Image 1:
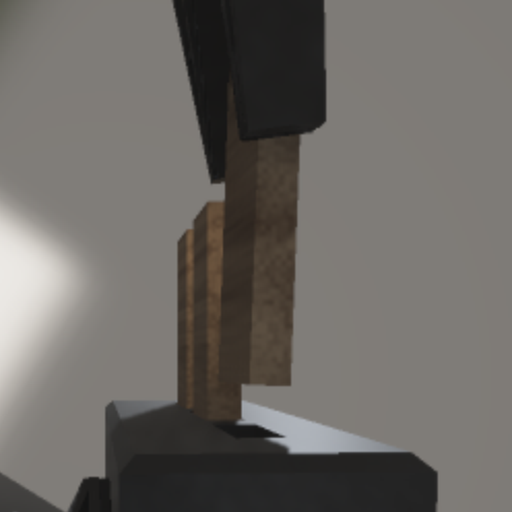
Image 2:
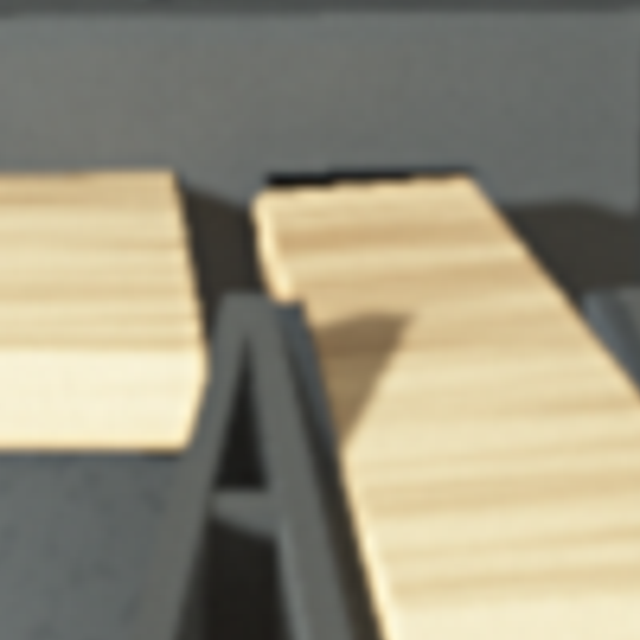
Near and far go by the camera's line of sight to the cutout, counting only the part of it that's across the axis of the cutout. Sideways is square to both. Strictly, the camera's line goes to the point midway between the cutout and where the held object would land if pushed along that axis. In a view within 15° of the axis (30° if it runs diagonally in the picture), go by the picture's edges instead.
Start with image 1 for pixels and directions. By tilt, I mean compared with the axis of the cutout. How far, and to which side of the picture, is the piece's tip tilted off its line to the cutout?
2° to the left
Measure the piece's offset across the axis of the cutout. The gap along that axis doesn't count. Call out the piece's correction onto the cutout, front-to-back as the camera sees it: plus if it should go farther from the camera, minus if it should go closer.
-1.7 mm
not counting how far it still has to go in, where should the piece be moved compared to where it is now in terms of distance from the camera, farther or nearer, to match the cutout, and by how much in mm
nearer, 1.7 mm
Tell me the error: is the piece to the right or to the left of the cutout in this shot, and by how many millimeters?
To the right, 0.7 millimeters
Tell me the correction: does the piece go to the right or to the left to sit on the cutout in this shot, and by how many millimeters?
To the left, 0.7 millimeters
